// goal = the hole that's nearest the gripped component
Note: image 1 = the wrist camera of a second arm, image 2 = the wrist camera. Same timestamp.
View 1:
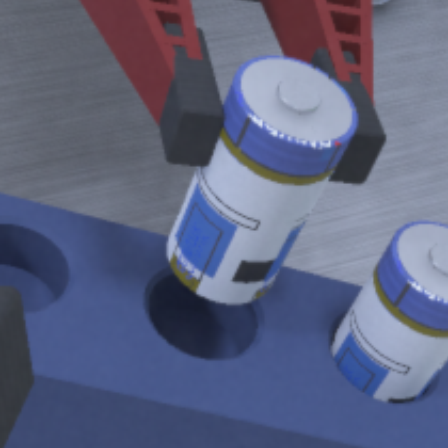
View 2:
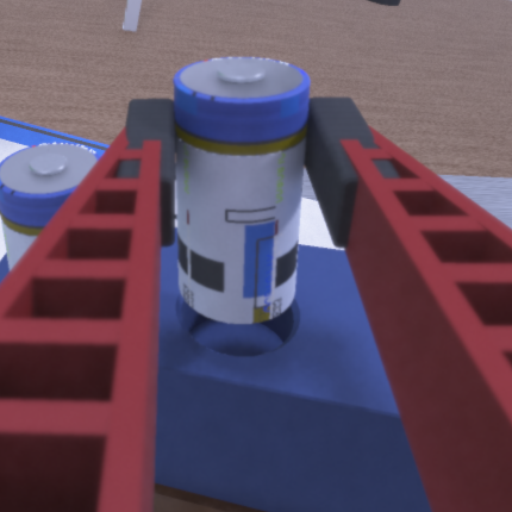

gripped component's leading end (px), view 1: [220, 260]
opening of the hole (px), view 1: [205, 310]
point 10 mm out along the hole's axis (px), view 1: [217, 282]
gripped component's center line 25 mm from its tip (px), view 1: [255, 186]
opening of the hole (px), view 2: [237, 307]
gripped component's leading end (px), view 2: [235, 284]
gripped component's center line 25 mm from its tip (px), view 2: [238, 188]
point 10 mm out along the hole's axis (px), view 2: [238, 275]
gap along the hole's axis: 12.0 mm
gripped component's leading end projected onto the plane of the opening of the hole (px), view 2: [234, 324]
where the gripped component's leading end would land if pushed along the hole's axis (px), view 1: [206, 293]

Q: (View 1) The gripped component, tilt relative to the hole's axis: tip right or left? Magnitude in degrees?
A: 1° left

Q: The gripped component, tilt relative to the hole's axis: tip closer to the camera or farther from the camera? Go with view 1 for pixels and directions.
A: farther

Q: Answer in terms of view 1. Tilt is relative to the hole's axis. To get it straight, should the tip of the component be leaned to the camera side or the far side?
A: Lean it 2° to the camera side.

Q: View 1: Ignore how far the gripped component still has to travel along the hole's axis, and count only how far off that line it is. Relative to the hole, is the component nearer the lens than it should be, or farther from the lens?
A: Farther

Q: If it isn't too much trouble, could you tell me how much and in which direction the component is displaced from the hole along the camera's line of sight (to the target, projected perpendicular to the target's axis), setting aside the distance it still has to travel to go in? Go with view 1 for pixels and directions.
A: 5.2 mm away from the camera

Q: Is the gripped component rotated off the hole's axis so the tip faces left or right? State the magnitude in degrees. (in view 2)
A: 1° right
